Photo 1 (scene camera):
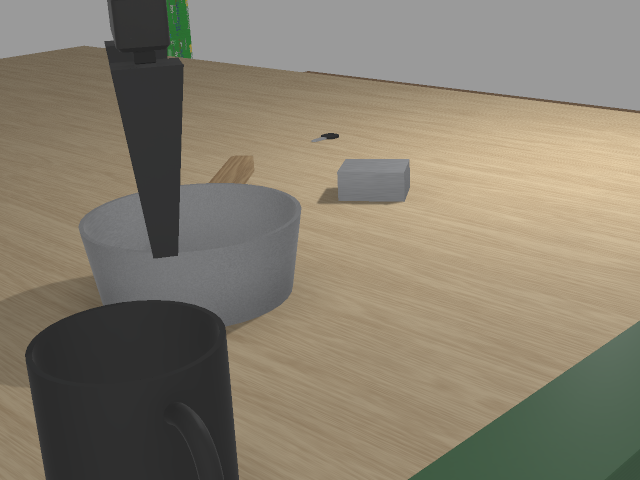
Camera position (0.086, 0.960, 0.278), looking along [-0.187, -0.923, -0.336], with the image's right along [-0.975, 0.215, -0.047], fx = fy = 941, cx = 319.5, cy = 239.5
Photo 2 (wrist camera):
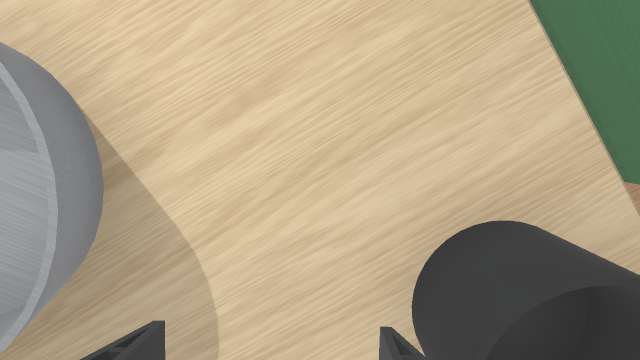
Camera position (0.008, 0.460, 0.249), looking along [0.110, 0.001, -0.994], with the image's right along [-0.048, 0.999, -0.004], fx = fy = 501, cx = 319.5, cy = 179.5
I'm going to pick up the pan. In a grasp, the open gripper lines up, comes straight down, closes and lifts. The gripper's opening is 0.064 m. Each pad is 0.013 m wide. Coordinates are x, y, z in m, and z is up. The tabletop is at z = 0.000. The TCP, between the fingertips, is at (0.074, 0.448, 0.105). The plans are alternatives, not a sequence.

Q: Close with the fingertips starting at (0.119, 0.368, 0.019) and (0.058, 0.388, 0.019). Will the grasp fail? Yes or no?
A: Yes

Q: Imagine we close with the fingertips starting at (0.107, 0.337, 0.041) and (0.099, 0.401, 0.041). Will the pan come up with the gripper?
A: No.

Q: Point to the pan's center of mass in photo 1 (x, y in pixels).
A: (198, 261)
